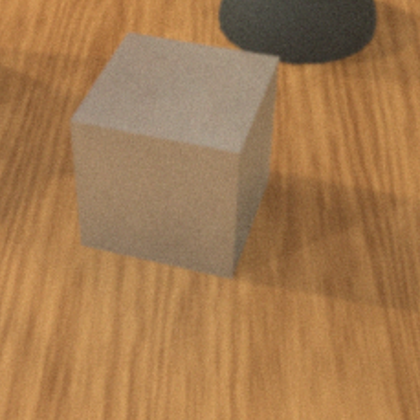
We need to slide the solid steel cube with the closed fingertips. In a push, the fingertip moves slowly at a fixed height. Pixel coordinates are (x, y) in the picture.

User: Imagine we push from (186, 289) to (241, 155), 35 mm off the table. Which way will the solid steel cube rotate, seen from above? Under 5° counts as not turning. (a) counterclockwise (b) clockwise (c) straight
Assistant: a
